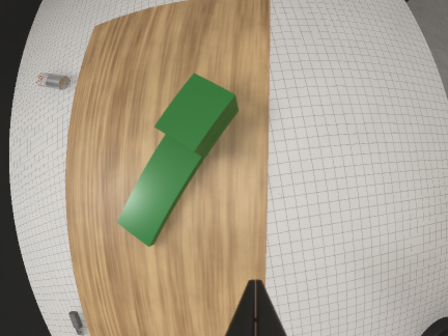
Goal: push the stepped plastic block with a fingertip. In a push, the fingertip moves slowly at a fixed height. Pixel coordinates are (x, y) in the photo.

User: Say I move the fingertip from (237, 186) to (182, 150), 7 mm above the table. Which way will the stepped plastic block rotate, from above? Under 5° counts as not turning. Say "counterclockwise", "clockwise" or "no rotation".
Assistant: clockwise
